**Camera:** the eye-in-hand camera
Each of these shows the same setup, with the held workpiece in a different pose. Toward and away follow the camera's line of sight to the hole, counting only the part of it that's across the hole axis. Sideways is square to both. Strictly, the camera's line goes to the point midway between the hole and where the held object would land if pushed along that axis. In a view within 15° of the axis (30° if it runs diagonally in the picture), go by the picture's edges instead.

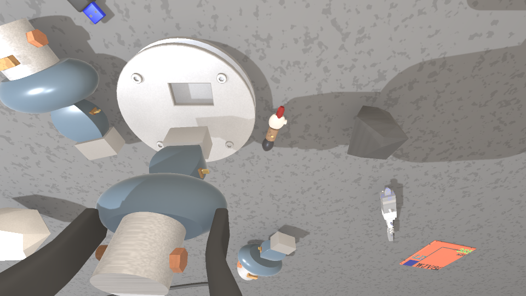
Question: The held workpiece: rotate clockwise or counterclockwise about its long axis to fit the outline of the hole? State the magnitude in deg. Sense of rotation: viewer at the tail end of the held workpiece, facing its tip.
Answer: 5 degrees clockwise
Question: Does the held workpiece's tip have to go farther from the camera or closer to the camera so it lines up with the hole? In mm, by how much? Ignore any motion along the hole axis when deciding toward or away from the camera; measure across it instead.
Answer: 15.8 mm closer
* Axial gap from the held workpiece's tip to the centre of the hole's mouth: 13.6 mm

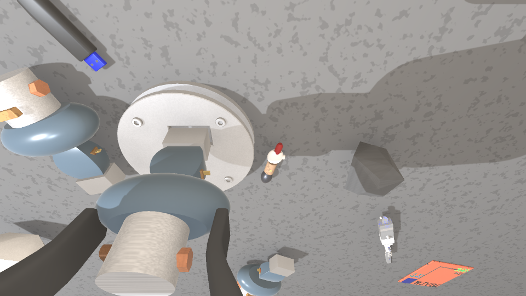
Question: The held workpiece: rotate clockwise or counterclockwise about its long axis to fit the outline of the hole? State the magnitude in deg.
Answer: 0 degrees
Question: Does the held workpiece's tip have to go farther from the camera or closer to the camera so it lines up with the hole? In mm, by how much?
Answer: 0.0 mm
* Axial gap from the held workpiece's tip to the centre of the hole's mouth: 0.1 mm

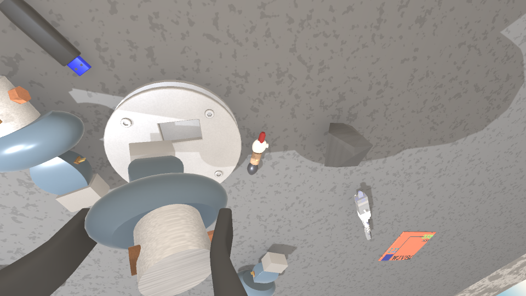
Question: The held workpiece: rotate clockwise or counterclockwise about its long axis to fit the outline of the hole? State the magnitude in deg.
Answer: 12 degrees counterclockwise
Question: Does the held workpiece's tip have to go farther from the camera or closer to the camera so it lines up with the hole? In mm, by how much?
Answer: 10.4 mm closer
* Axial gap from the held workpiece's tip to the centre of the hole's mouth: 8.8 mm

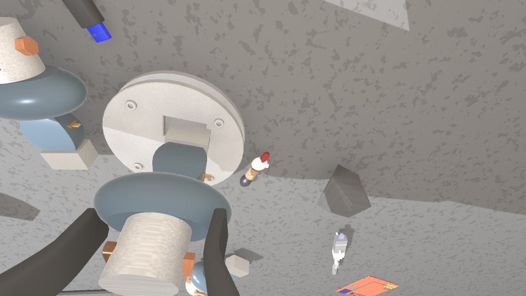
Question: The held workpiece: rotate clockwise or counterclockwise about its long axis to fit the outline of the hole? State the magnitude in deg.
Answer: 0 degrees
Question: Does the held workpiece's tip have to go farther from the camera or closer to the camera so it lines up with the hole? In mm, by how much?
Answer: 0.3 mm closer
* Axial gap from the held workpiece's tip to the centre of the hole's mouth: 0.4 mm

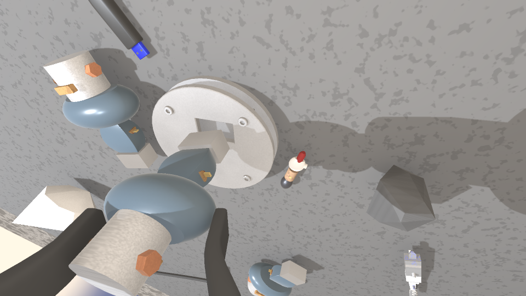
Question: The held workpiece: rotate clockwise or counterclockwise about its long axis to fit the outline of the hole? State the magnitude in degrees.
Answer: 18 degrees clockwise
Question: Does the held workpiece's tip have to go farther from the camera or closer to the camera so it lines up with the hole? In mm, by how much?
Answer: 0.1 mm closer
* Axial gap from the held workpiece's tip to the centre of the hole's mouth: 7.7 mm
